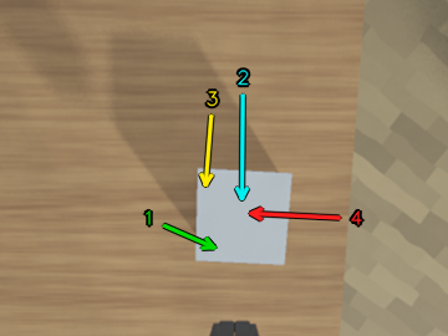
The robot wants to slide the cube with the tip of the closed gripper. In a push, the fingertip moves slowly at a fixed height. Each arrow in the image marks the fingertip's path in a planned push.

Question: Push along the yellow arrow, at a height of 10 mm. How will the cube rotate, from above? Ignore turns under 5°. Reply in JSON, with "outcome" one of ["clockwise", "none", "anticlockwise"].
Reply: {"outcome": "anticlockwise"}
